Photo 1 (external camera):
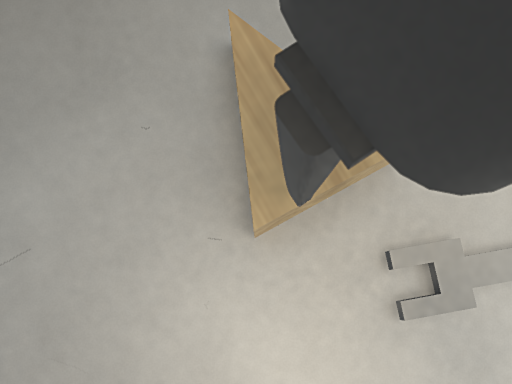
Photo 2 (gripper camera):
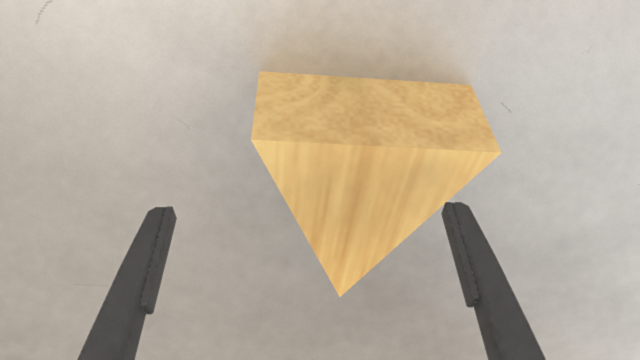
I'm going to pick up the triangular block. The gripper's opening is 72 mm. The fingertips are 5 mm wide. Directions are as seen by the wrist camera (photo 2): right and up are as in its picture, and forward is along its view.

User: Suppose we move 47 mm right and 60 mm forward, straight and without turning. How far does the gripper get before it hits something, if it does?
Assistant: About 45 mm

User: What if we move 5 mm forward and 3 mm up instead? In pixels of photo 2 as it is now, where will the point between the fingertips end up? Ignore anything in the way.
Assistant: [310, 198]

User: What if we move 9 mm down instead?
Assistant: [309, 242]

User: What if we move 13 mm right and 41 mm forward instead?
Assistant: [349, 201]

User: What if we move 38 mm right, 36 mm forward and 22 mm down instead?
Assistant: [419, 265]
